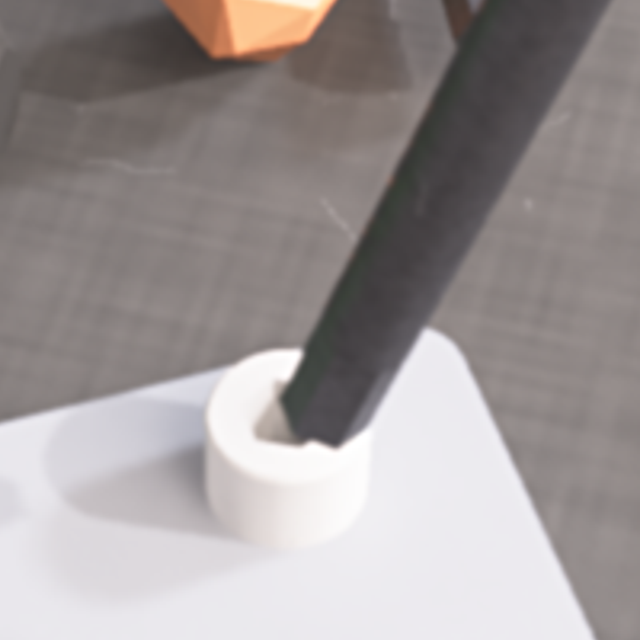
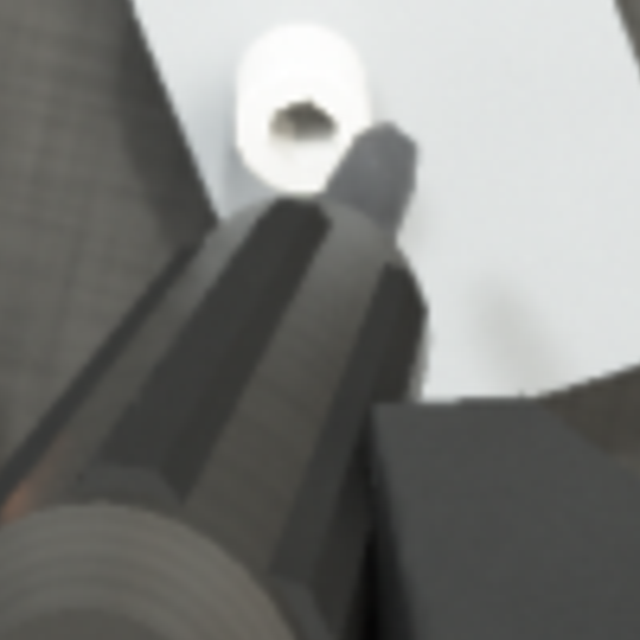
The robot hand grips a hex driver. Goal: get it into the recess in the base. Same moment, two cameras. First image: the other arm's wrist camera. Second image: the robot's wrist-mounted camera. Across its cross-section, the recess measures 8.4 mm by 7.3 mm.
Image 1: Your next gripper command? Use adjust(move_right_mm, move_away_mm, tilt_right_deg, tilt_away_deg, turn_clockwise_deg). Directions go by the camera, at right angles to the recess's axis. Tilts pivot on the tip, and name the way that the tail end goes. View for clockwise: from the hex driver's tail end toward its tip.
adjust(-2.6, 8.3, -19, -8, 1)
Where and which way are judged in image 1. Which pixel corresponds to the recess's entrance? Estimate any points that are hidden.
[287, 413]
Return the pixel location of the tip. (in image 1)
[319, 420]
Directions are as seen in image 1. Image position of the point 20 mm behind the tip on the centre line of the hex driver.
[415, 241]
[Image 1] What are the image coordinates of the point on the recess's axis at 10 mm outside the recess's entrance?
[289, 339]
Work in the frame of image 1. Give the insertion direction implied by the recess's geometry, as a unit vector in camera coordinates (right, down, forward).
[0.05, 0.53, 0.85]
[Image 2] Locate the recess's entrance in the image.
[302, 133]
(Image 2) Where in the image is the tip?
[385, 158]
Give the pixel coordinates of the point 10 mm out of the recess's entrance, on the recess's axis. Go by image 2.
[303, 182]
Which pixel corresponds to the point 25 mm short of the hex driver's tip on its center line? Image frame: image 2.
[362, 206]
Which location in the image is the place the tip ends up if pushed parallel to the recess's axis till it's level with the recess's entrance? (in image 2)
[380, 110]
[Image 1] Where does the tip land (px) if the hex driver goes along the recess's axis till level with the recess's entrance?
[315, 492]
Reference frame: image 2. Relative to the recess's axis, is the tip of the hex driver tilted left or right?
right
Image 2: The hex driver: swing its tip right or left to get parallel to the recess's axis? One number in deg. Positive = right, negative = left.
-6.4
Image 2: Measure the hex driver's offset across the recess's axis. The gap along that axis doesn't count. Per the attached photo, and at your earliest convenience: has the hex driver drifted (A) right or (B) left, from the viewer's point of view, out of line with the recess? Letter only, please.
A
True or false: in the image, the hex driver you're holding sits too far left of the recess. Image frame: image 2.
False
